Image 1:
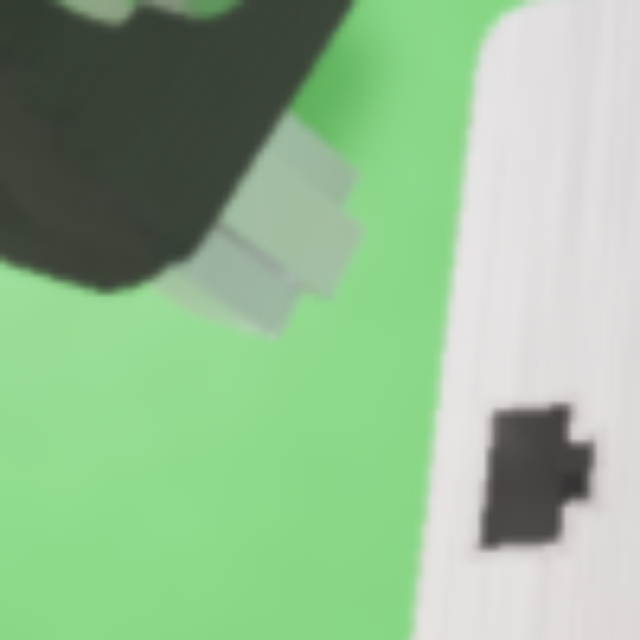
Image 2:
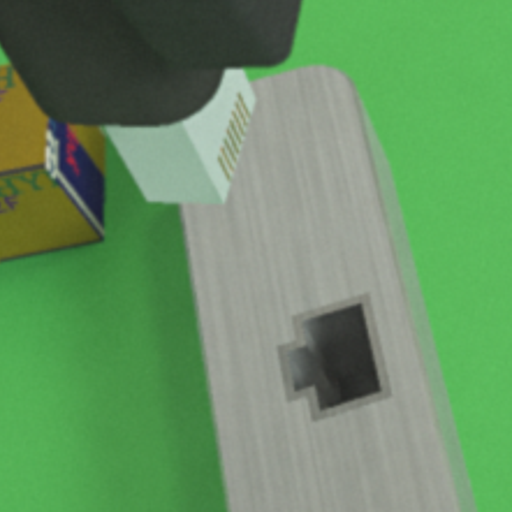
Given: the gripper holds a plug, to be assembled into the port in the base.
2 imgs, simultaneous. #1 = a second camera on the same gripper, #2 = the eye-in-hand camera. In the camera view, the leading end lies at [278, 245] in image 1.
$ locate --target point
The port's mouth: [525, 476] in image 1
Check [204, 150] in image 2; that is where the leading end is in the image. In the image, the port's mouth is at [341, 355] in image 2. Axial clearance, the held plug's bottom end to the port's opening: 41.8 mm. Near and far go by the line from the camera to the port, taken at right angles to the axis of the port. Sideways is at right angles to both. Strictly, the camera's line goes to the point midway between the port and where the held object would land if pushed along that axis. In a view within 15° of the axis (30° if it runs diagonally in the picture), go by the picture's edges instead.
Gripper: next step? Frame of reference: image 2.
Tilt the plug's back end 3° left, pivoting on its leading end. Turn it 21° counterclockwise, as seen from its back end. Move the plug 1.2 mm right. Then slide it straight in.
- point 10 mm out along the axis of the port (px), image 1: [473, 430]
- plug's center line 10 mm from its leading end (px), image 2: [168, 79]
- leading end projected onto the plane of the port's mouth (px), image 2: [330, 359]
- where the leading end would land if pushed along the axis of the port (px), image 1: [540, 474]
